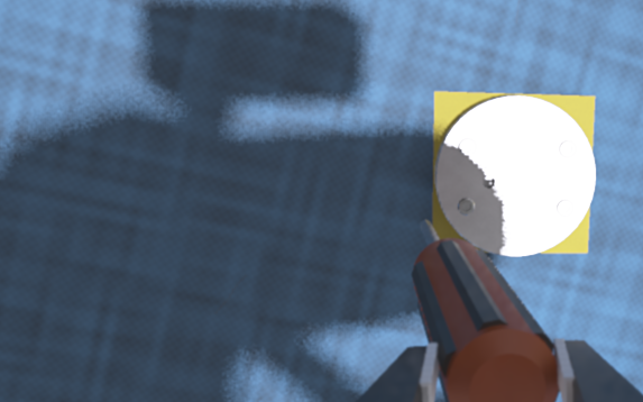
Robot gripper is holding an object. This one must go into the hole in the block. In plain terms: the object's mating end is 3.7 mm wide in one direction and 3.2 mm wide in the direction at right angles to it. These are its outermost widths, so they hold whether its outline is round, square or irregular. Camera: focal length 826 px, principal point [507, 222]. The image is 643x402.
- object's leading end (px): [425, 224]
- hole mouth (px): [489, 182]
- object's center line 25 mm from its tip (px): [433, 240]
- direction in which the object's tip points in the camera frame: [-0.19, -0.18, 0.97]
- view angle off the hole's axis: 9°

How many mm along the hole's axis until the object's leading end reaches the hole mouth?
Can't tell exactly from nearly end-on: roughly 7 to 36 mm. A look from the side would settle it.
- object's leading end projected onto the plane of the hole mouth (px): [424, 218]
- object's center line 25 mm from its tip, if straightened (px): [427, 239]

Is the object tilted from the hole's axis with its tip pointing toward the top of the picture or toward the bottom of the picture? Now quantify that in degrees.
up, 1°

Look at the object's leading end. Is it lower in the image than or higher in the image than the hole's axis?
lower
